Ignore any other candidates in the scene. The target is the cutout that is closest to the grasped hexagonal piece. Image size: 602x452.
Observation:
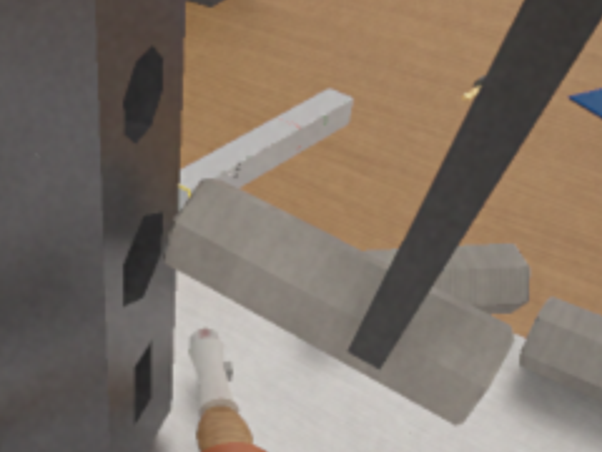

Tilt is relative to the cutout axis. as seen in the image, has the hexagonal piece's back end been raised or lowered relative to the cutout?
it's been lowered.

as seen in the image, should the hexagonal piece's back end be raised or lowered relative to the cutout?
it should be raised.

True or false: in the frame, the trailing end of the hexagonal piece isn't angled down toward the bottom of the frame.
False

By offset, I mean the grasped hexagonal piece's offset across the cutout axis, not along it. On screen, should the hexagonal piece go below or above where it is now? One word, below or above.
below

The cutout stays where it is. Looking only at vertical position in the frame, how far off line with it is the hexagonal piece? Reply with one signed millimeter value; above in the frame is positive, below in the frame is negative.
+14.9 mm

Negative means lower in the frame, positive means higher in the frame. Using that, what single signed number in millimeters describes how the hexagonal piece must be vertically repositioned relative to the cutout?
-14.9 mm

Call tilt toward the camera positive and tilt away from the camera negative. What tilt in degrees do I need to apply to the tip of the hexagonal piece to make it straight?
-2°

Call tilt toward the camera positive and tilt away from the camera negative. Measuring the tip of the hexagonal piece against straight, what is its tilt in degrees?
+2°

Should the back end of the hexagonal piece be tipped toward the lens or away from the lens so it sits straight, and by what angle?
Toward the lens, 2°
